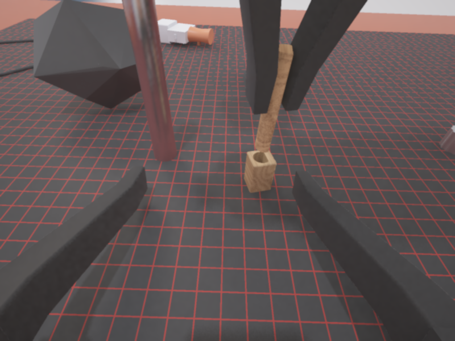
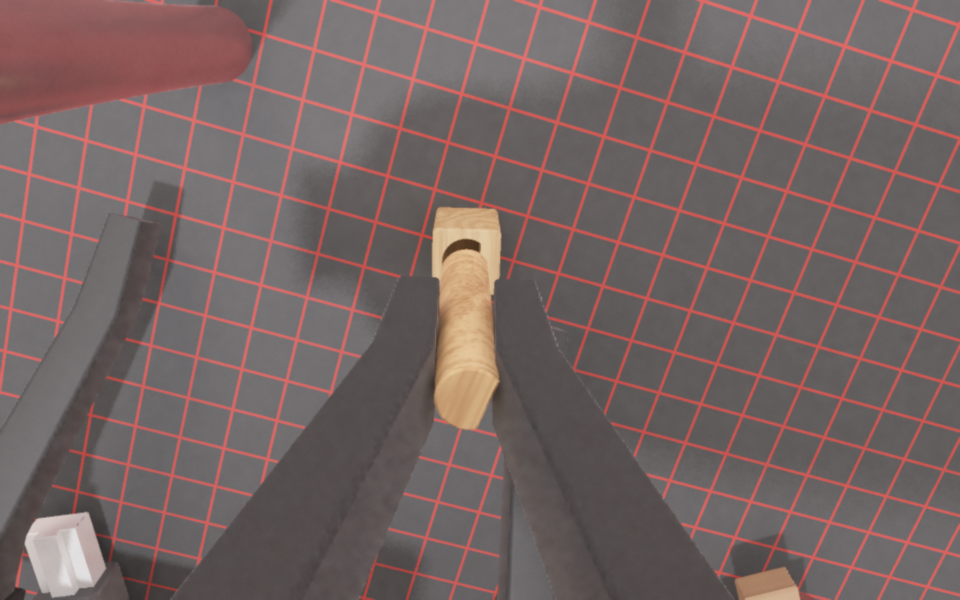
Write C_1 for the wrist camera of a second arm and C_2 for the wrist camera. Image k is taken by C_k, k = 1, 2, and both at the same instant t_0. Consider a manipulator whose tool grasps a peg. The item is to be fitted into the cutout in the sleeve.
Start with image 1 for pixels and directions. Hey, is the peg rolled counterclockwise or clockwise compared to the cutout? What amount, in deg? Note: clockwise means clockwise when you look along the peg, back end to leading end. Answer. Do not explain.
clockwise, 21 degrees

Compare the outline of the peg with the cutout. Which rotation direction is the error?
Clockwise

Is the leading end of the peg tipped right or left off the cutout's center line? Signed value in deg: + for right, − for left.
-2

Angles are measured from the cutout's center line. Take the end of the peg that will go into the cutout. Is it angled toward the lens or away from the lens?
Away from the lens

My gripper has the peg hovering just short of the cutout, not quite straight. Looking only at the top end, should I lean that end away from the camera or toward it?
Away from the camera.
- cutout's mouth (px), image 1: [261, 157]
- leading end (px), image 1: [263, 147]
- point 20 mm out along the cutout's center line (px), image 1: [267, 124]
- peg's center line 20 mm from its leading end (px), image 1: [271, 112]
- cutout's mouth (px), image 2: [466, 262]
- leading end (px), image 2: [466, 272]
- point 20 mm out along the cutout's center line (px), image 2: [465, 294]
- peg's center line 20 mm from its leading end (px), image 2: [467, 316]
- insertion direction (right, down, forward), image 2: [-0.01, -0.30, 0.95]
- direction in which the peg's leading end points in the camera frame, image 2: [-0.02, -0.37, 0.93]
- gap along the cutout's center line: 6.8 mm
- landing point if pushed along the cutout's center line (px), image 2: [466, 262]
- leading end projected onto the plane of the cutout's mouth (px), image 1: [261, 157]
